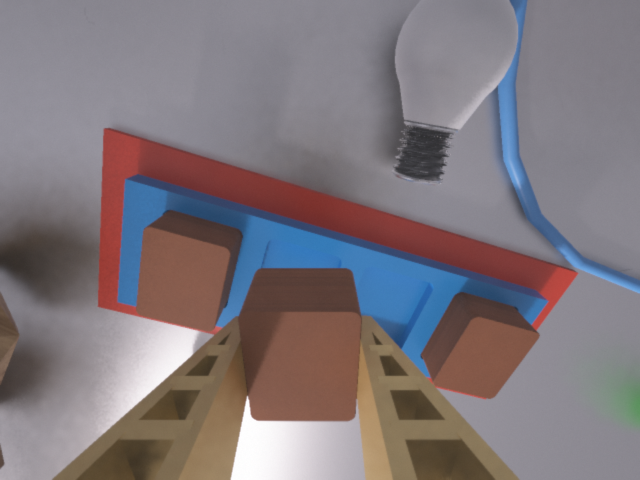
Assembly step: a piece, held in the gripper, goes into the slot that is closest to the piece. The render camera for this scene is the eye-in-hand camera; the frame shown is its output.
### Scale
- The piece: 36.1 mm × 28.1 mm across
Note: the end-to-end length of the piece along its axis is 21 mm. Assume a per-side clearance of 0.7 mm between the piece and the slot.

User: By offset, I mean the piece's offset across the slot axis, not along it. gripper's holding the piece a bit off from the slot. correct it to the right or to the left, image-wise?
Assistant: to the left
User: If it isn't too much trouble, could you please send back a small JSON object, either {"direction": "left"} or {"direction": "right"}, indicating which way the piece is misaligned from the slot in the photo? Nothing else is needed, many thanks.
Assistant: {"direction": "right"}
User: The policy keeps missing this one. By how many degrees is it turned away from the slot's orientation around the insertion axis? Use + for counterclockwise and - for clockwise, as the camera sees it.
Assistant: 17°
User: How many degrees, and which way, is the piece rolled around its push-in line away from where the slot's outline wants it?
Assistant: 17° counterclockwise.
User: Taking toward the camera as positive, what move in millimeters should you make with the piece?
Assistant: -8.0 mm
